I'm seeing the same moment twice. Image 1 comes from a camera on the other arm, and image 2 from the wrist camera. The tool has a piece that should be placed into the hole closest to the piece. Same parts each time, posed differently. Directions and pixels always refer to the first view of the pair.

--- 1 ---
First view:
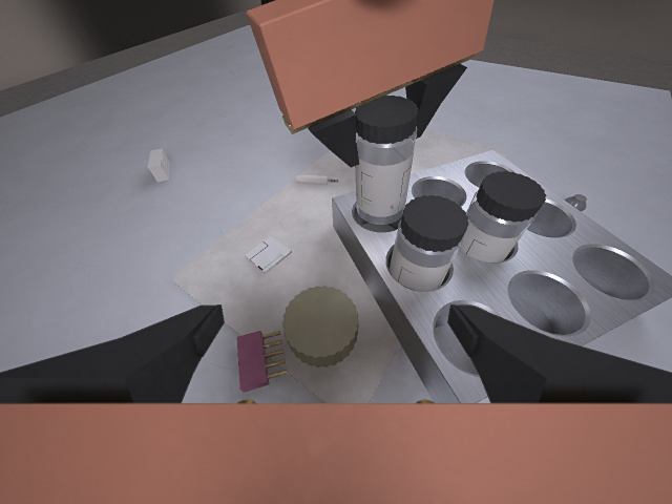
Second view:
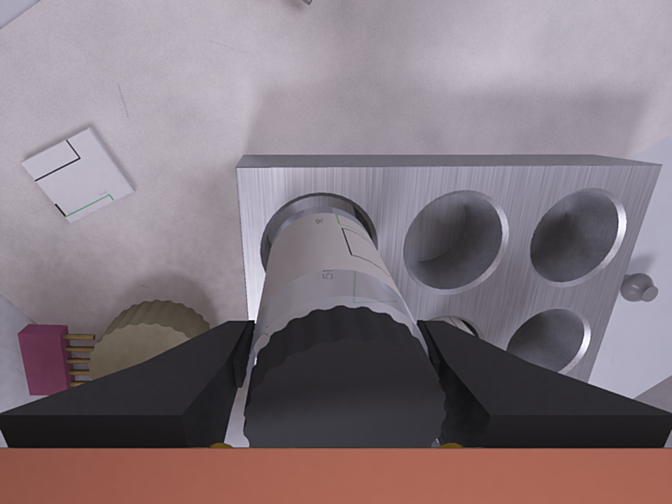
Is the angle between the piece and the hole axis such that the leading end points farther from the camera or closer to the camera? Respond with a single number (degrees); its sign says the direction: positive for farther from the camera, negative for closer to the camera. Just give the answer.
3
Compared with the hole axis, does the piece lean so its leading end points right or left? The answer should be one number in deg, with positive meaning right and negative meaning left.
3
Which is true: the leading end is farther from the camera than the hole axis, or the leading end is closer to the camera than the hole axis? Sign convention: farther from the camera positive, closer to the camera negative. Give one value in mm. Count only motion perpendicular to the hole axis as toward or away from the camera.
0
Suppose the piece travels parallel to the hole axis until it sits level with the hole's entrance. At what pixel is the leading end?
[380, 211]

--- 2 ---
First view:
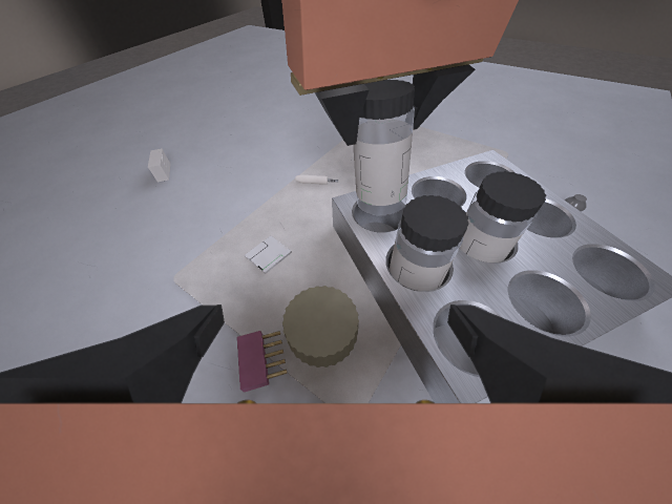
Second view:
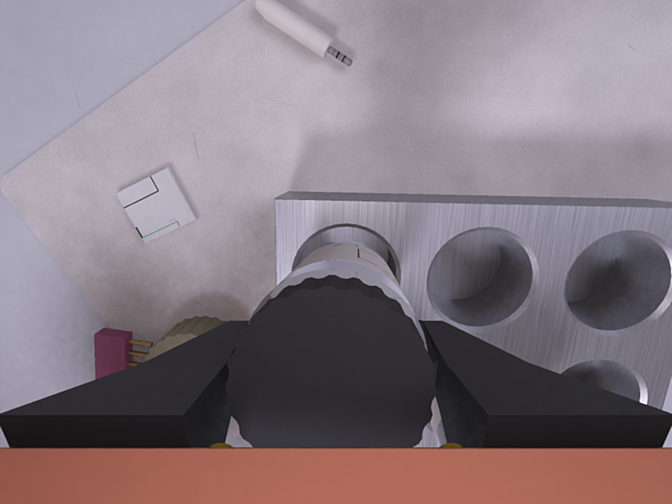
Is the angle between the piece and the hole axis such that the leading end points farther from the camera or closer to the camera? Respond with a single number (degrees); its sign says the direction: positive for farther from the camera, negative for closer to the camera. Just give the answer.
-5
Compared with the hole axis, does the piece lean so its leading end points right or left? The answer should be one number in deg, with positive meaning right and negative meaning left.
6
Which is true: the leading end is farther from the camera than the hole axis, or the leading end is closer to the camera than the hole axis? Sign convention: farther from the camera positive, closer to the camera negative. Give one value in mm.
-1
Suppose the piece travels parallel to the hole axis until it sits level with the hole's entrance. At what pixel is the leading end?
[380, 212]

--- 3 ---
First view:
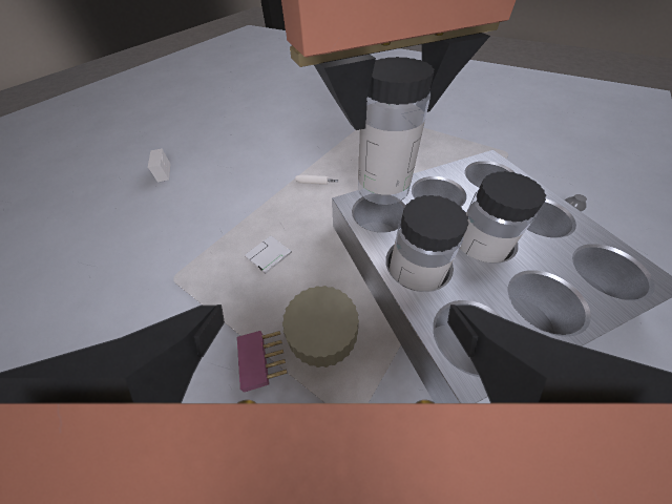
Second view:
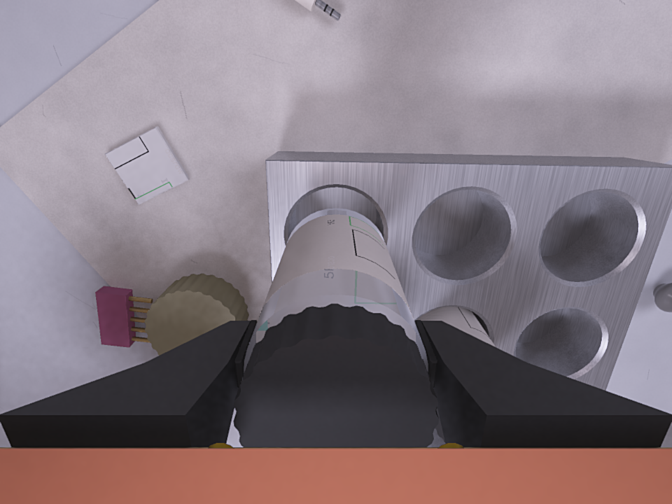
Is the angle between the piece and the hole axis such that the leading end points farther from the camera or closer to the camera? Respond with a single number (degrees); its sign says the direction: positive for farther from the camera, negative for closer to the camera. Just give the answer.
0
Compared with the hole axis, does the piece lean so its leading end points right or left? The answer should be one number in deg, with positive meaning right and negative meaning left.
0
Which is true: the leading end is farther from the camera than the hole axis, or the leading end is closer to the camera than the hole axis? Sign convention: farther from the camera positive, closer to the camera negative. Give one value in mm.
0
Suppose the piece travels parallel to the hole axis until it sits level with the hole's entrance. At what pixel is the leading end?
[380, 211]
